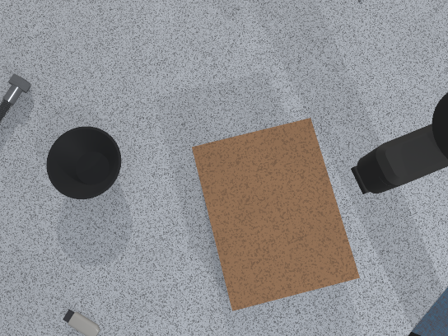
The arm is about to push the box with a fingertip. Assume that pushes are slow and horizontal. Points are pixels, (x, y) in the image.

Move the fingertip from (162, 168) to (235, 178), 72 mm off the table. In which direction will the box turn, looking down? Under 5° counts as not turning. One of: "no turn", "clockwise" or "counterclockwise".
clockwise
